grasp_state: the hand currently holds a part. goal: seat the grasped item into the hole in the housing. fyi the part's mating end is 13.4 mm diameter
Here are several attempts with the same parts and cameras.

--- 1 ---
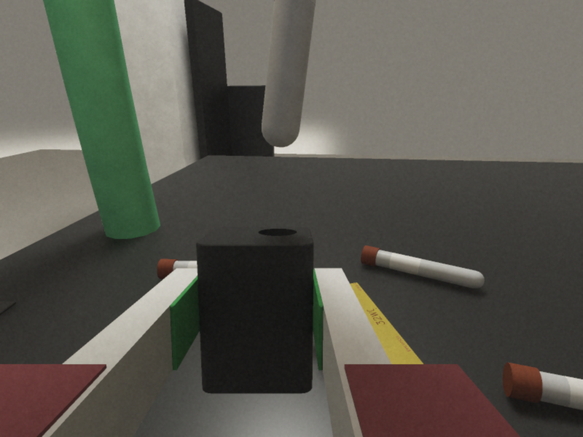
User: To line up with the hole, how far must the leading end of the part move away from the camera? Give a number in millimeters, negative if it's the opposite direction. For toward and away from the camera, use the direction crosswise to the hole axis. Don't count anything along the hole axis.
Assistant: -2

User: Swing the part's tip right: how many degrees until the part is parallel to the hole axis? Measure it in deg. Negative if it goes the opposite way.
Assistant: 7

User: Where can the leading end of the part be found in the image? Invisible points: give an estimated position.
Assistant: (278,147)

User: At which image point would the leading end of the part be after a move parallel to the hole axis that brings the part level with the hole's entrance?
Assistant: (278,230)

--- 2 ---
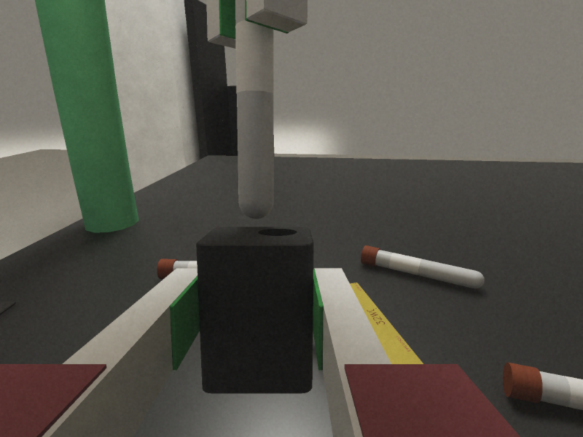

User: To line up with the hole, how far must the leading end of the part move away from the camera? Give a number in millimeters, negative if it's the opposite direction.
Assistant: -10

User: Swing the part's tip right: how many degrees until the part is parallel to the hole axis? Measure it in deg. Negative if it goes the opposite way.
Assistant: 0

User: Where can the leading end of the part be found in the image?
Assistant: (256,218)

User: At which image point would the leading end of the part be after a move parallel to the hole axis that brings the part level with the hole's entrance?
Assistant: (256,227)

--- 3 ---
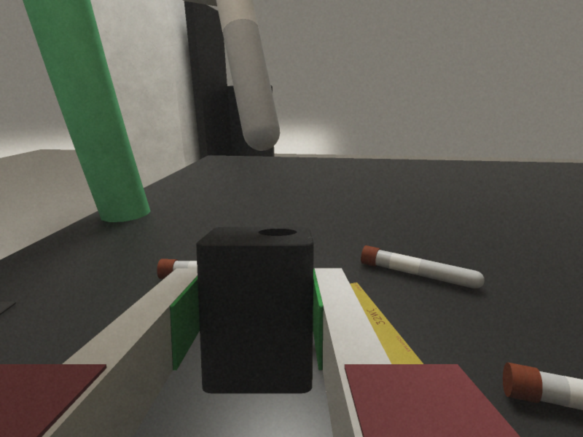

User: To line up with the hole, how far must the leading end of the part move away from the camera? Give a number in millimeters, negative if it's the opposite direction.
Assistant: -4

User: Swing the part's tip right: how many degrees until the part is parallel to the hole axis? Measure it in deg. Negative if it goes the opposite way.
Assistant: -11

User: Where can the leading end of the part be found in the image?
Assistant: (265,149)

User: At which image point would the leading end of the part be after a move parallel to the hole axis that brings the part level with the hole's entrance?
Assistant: (266,229)

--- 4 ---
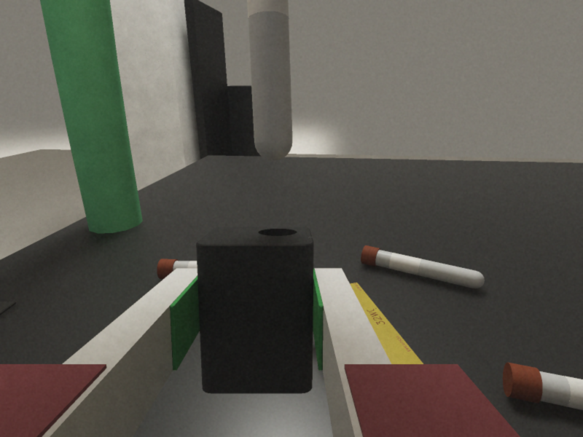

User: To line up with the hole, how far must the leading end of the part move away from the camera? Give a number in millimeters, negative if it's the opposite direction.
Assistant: -1

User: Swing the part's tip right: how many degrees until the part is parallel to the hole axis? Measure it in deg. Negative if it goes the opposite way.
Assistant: -2

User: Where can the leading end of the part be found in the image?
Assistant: (274,160)

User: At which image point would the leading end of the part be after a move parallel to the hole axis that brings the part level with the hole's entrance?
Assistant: (274,231)

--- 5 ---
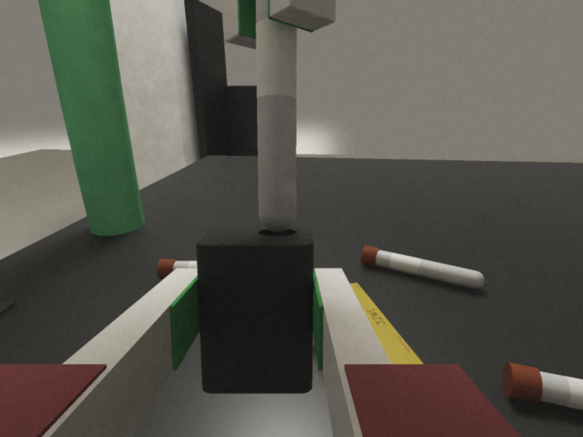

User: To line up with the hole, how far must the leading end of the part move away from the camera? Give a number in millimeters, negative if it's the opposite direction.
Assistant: 0

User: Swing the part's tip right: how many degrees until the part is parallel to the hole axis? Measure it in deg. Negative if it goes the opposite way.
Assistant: 0

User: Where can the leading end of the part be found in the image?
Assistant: (277,231)

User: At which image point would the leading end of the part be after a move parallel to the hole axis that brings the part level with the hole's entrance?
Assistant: (277,232)

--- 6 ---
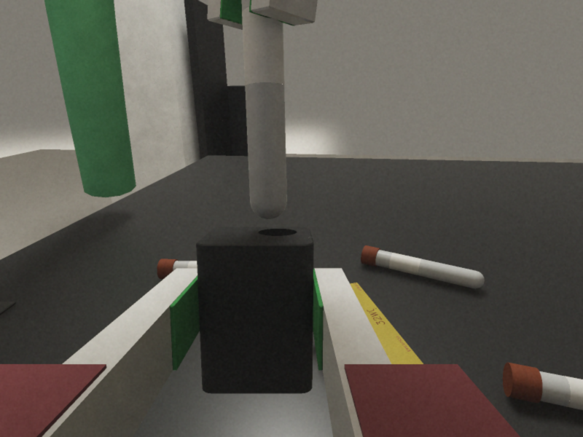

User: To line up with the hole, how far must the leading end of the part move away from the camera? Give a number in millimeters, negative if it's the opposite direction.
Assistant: -3

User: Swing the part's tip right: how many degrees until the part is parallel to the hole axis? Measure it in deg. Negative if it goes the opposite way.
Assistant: -1

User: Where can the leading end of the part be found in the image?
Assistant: (269,218)

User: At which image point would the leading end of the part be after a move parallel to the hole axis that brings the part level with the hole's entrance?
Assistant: (269,230)

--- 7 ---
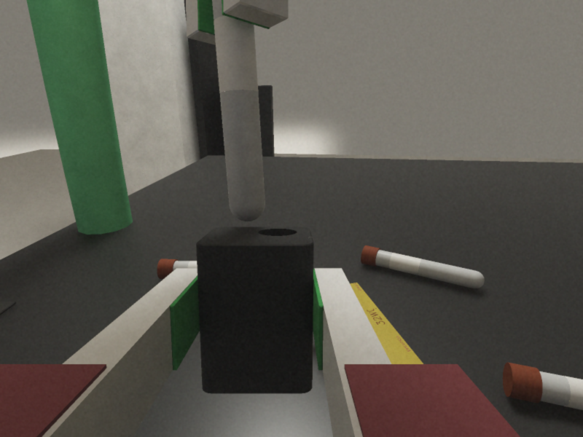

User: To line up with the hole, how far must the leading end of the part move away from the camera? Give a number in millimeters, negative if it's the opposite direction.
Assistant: -8

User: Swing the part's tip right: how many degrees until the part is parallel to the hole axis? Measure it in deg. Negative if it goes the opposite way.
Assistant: -3

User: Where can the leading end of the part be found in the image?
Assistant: (248,220)

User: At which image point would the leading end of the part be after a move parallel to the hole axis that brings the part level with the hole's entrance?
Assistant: (248,228)

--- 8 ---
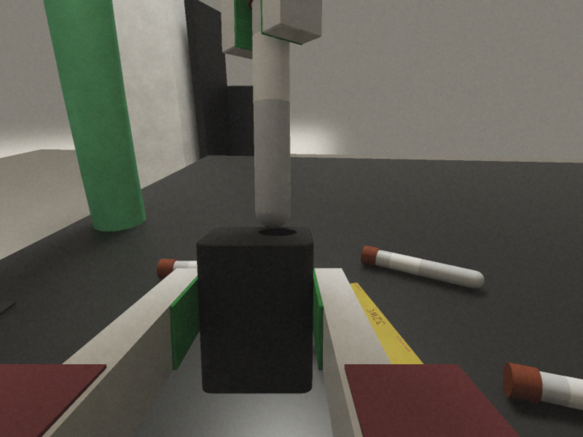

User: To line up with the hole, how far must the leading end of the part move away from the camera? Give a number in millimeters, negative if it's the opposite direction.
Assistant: -7

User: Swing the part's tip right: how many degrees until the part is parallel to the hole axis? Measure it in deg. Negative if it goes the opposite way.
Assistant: 0

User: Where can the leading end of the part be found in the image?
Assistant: (273,227)

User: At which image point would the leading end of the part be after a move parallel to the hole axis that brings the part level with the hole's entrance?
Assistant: (273,228)
